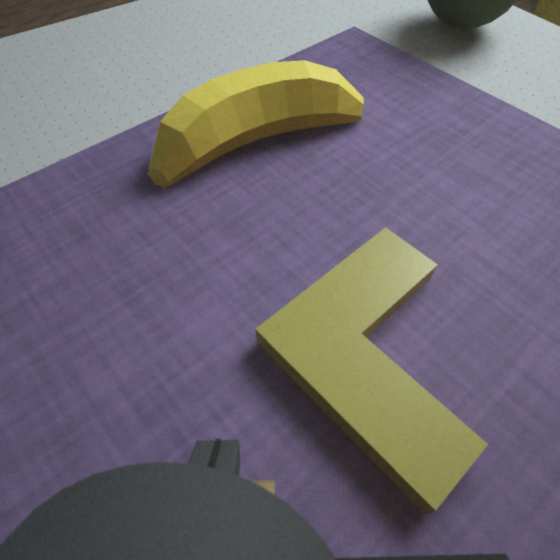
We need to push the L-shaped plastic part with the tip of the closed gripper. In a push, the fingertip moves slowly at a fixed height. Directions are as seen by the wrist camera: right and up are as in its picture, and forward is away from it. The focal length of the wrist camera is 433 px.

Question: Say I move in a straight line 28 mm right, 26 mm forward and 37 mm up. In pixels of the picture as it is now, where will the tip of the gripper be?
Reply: (301, 329)

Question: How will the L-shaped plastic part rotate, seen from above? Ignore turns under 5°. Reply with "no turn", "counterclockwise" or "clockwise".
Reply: clockwise
